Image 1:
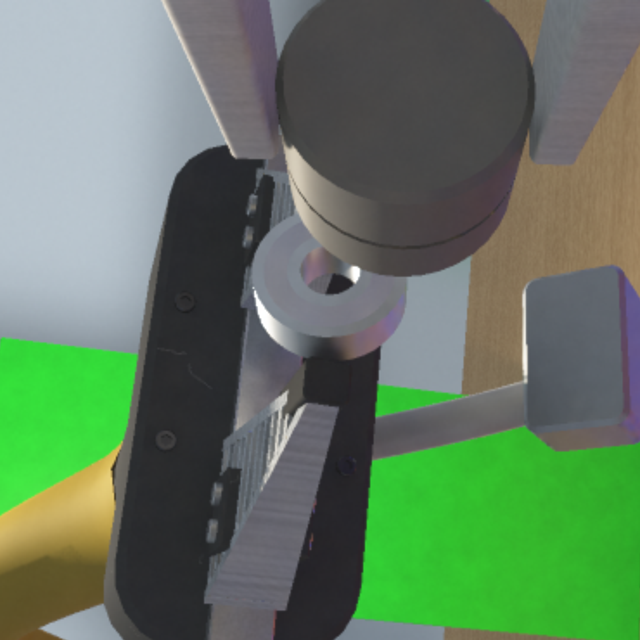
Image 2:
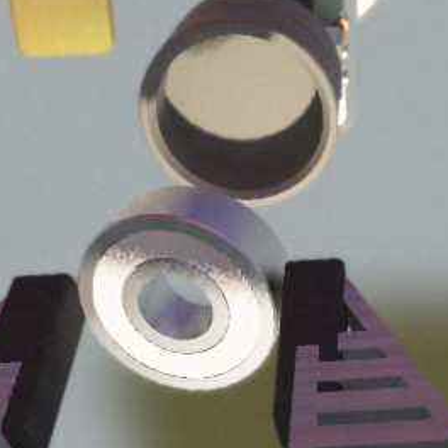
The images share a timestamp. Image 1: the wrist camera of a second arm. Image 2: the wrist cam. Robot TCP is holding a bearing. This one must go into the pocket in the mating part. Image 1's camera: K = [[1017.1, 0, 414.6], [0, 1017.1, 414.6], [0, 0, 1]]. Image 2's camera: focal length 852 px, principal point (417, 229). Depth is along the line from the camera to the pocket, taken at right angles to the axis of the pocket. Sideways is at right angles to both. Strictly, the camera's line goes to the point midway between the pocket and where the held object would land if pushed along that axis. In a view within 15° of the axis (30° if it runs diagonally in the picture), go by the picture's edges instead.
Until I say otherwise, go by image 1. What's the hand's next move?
Swing the bearing's rear end 11° farther from the camera, pivoting on its leading end. Shift the bearing 11.8 mm right and 2.0 mm farther from the camera. Then guide it straight in.
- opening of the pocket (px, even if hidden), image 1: (401, 174)
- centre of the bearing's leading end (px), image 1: (329, 269)
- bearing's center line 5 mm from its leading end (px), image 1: (331, 285)
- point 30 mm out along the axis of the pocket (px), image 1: (397, 257)
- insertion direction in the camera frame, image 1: [0.04, -0.26, -0.97]
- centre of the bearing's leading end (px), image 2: (199, 273)
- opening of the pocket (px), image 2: (239, 118)
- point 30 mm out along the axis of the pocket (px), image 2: (210, 198)
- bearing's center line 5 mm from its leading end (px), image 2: (186, 292)
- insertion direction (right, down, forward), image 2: [-0.06, -0.47, 0.88]
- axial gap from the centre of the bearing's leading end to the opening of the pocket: 29.9 mm
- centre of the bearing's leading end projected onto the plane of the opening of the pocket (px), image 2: (229, 183)
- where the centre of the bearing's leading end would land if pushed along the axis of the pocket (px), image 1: (320, 188)
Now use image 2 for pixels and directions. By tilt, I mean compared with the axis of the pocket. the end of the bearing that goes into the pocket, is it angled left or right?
right
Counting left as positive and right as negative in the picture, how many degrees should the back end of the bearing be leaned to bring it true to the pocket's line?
-10°
